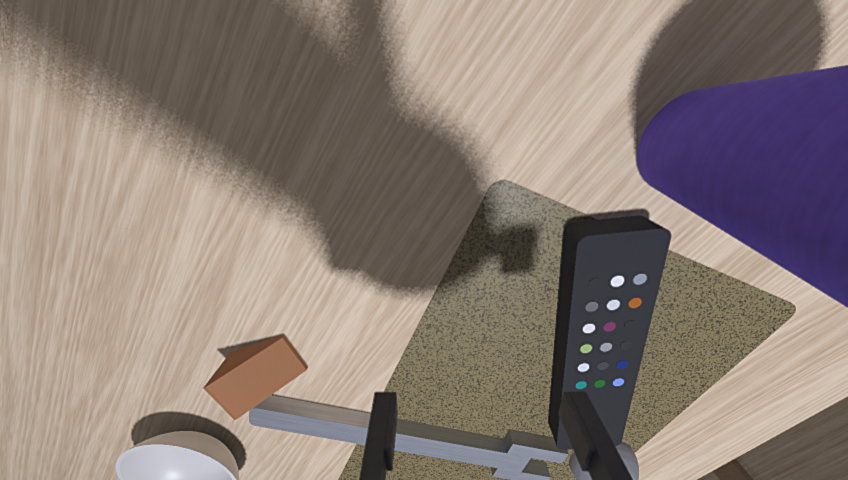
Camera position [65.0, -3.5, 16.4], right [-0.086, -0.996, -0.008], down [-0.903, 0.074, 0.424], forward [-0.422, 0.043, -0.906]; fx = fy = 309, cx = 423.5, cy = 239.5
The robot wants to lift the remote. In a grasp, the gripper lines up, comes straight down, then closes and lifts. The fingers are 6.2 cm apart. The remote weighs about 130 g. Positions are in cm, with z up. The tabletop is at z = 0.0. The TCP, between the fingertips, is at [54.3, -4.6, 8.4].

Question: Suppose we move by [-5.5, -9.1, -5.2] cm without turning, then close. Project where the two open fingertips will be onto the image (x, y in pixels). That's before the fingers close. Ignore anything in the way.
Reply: [566, 378] and [671, 378]

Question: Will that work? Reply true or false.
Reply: false

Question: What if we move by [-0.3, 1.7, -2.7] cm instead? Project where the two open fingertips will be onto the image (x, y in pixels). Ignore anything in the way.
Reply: [366, 356] and [499, 356]

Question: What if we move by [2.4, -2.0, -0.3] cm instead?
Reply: [446, 345] and [621, 344]

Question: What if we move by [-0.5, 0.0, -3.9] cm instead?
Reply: [405, 339] and [529, 339]

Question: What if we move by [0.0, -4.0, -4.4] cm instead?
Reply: [482, 319] and [605, 319]

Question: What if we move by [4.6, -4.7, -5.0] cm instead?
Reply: [496, 231] and [633, 231]

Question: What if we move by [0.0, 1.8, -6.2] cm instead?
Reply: [375, 305] and [485, 305]
